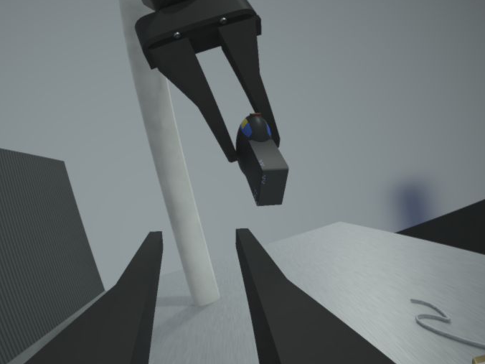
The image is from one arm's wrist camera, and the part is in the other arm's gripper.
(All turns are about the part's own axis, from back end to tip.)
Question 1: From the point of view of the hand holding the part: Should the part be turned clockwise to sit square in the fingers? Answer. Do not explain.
Yes
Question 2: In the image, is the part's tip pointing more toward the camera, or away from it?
Toward
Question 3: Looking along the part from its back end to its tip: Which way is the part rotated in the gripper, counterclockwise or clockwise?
Counterclockwise
